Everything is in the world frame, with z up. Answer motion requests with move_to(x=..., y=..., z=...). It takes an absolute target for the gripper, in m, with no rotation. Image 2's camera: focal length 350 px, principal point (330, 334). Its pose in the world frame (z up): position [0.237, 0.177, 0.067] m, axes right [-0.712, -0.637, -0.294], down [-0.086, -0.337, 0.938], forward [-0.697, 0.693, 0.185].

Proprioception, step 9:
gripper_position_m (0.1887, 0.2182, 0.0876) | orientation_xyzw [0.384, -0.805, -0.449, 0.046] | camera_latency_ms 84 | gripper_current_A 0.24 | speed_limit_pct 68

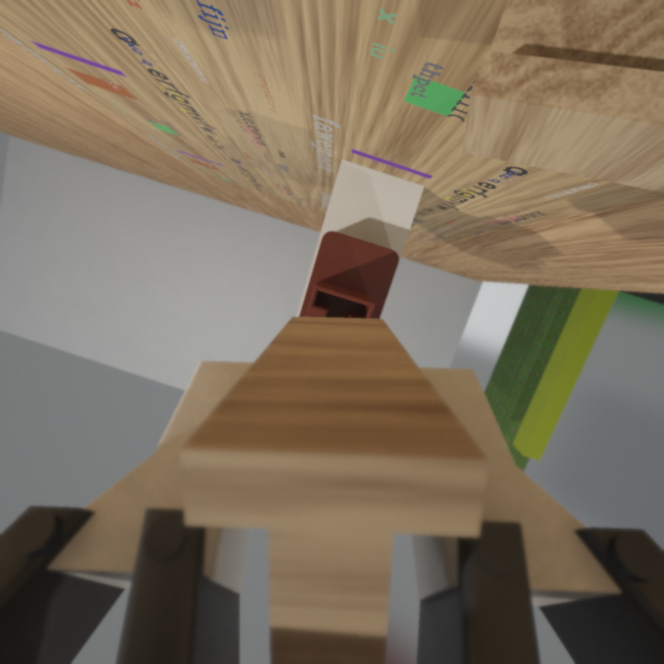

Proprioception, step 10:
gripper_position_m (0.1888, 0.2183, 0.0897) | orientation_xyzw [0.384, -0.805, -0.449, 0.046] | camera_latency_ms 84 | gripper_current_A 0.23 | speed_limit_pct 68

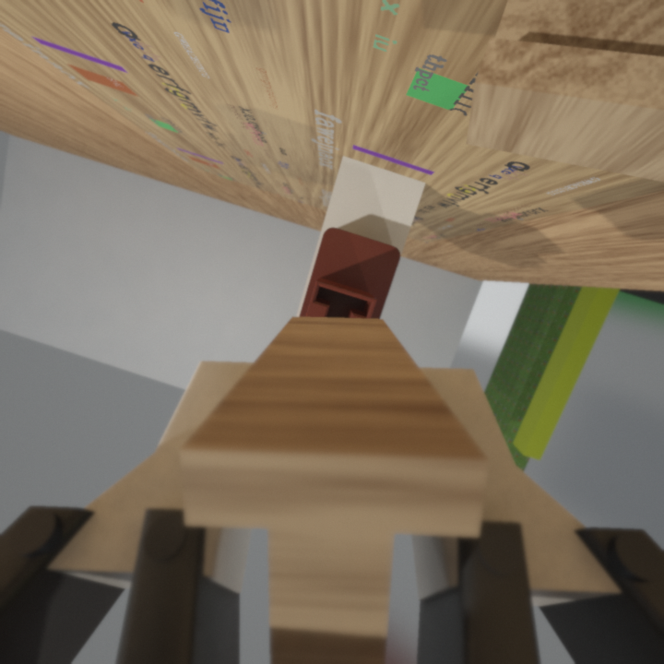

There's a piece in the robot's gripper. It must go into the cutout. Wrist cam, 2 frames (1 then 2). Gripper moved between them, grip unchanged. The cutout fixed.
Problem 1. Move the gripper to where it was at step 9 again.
move_to(x=0.1887, y=0.2182, z=0.0876)
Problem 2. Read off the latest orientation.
[0.384, -0.805, -0.449, 0.046]
